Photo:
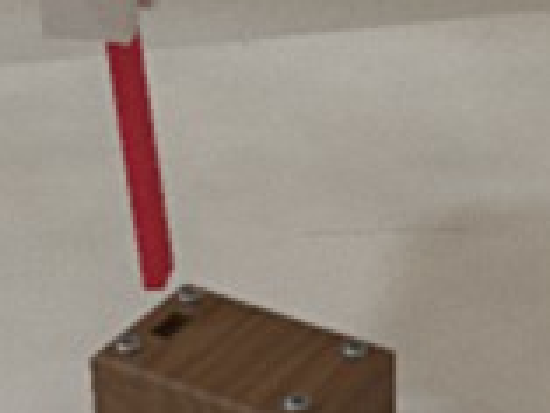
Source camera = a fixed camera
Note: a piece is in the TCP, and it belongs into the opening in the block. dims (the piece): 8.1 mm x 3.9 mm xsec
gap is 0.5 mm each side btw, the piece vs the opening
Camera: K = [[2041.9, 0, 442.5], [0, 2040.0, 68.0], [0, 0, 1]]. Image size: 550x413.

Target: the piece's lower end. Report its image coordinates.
(159, 278)
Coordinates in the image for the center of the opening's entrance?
(171, 324)
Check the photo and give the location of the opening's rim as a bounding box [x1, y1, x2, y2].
[147, 310, 195, 339]
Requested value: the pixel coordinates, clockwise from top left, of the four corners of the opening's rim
(147, 332), (174, 310), (195, 317), (167, 339)
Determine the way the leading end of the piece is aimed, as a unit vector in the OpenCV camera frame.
[0.06, 0.87, 0.49]
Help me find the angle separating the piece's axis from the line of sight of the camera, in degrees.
56
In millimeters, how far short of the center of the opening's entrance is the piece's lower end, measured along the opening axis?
11 mm
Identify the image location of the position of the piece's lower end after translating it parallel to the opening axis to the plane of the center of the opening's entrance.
(162, 326)
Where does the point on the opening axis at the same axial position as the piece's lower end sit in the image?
(168, 276)
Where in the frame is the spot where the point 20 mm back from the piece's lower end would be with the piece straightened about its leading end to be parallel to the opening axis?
(153, 188)
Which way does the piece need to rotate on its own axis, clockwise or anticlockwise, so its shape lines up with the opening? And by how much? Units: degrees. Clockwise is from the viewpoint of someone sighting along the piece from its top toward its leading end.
Unclear from this view: somewhere between 26° clockwise and 11° anticlockwise. A closer look or another angle would help.
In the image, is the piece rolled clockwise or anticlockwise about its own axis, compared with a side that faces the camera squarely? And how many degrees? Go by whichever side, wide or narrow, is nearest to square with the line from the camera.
Can't tell exactly from this view: somewhere between 36° clockwise and 1° anticlockwise. I'd look again from closer, or from another side.
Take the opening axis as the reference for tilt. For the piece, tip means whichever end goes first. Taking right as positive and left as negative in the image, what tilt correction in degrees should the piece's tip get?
-4°
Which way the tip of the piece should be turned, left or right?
It should be turned to the left.
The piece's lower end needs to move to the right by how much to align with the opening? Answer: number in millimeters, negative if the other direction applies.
2
